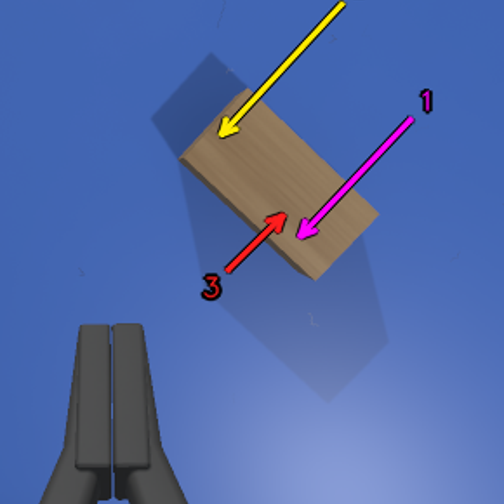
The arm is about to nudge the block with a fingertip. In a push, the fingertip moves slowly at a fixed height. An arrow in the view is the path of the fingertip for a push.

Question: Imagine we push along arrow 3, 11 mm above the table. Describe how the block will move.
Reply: It slides, and turns counterclockwise by about 25° (seen from above).
